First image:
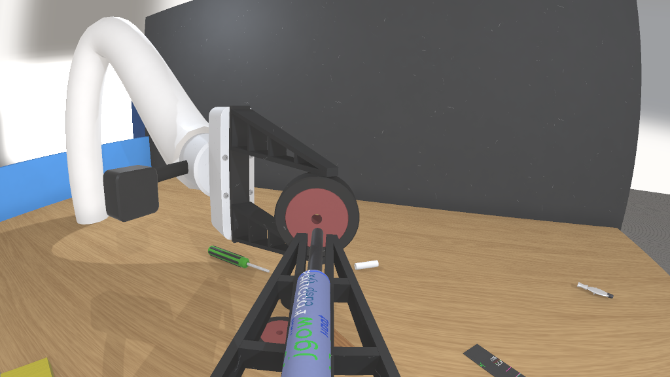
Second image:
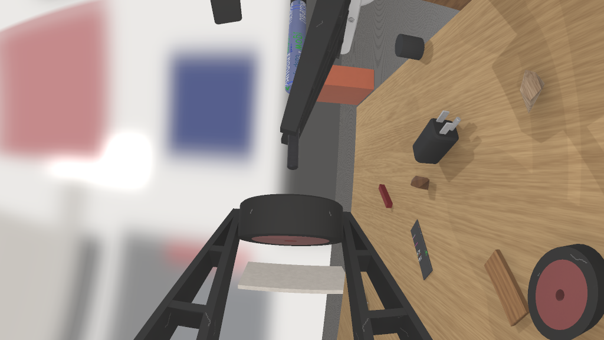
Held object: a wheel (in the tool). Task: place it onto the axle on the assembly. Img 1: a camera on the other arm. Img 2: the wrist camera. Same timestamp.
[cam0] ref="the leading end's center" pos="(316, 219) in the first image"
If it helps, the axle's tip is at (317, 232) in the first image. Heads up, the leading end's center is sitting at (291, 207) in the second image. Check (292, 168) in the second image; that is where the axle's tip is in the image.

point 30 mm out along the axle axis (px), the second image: (290, 228)

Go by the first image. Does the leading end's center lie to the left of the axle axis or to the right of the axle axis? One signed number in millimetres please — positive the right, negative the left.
-1.2

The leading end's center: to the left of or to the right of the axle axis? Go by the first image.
left
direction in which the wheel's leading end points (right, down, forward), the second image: [0.03, -0.93, 0.37]
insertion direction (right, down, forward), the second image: [0.03, -0.93, 0.37]
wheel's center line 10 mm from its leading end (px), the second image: (290, 228)
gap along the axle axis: 20.2 mm
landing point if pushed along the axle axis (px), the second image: (292, 167)
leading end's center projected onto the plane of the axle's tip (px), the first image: (315, 232)
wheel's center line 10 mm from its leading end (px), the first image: (317, 213)
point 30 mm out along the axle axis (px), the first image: (319, 213)
